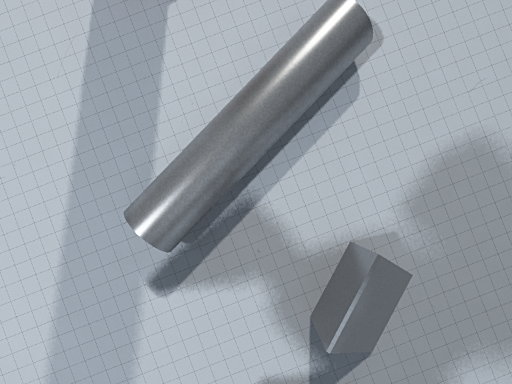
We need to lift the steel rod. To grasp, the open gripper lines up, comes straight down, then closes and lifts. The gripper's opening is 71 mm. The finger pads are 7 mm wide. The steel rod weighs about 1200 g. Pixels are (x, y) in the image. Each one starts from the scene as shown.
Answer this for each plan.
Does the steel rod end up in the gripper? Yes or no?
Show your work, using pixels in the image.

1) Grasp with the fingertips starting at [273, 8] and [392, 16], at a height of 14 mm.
Way in: clear.
The fingers overlap it by 19 mm from their tips.
They meet a corner or a slope.
That's too steep for friction to hold.
Answer: No

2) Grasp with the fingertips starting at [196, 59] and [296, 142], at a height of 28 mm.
Way in: clear.
The fingers overlap it by 7 mm from their tips.
They meet a corner or a slope.
That's too steep for friction to hold.
Answer: No
